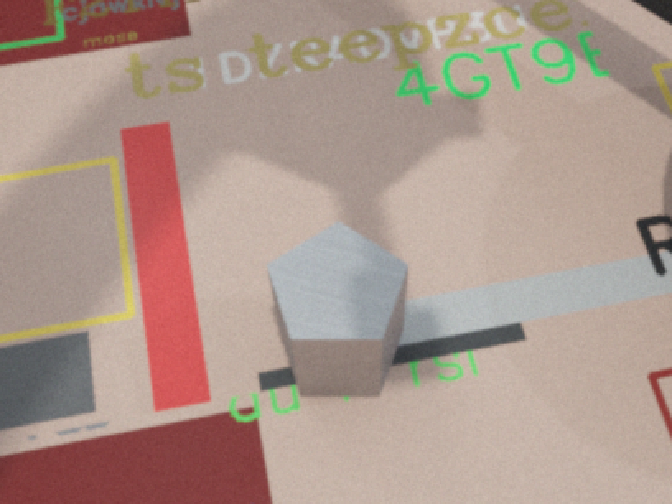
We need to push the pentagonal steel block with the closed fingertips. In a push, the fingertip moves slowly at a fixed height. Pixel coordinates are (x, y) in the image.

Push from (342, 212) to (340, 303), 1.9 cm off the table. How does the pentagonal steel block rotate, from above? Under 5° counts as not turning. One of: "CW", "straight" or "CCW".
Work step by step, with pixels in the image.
In the image, it goes mostly down.
The center of mass is at (339, 318). Projected to the push's height, it's at (339, 323).
The push's line passes through the center of mass.
Pushing down, through the center of mass, slides it with almost no turn.
Answer: straight
